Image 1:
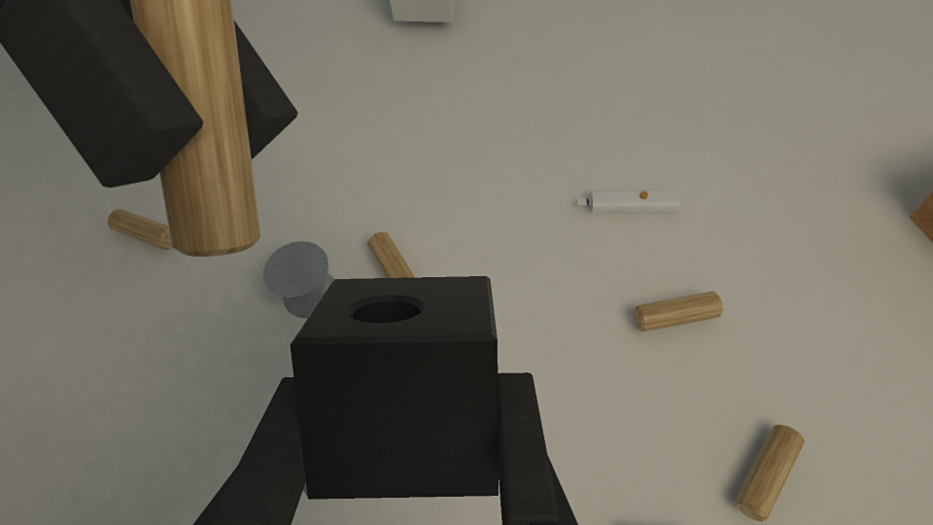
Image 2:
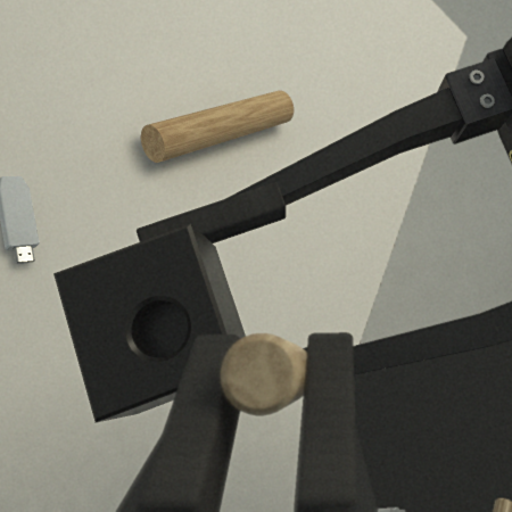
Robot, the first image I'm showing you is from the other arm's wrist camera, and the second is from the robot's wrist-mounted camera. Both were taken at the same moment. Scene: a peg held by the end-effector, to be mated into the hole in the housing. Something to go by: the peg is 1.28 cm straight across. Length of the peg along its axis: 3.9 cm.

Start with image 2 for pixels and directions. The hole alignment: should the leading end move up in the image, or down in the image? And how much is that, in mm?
Up, 10 mm
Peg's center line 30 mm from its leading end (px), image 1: [188, 40]
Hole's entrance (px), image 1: [386, 308]
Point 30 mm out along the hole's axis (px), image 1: [376, 162]
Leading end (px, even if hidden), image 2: [283, 372]
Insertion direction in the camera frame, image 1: [0.02, 0.96, 0.29]
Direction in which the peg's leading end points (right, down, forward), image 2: [0.01, 0.23, 0.97]

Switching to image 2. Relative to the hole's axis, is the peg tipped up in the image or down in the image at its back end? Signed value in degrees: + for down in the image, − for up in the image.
0
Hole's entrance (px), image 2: [158, 328]
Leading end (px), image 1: [218, 247]
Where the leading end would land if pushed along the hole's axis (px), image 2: [291, 372]
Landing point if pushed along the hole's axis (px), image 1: [236, 370]
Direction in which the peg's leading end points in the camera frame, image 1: [0.02, 0.96, 0.29]
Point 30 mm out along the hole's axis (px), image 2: [118, 320]

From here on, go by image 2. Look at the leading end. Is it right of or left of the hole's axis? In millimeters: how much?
Right, 33 mm
